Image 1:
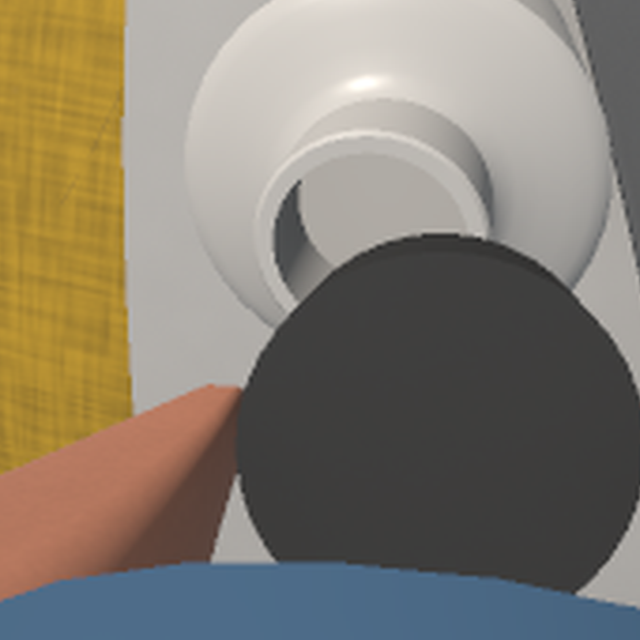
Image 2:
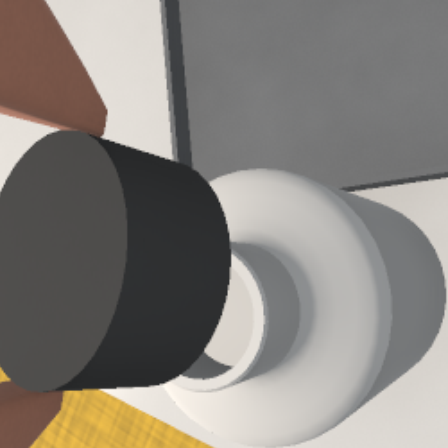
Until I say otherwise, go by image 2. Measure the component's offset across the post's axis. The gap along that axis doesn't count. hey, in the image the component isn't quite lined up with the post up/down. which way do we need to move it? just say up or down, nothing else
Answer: down
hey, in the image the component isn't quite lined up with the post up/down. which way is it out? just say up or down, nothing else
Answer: up
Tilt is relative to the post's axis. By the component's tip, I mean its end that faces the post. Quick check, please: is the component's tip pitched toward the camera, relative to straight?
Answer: Yes
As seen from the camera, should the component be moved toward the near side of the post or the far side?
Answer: far
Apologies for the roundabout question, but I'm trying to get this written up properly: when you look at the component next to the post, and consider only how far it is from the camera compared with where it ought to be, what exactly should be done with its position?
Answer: Move it farther from the camera
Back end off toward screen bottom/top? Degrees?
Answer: Toward screen top, 8°
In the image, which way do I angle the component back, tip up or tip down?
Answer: Tip up
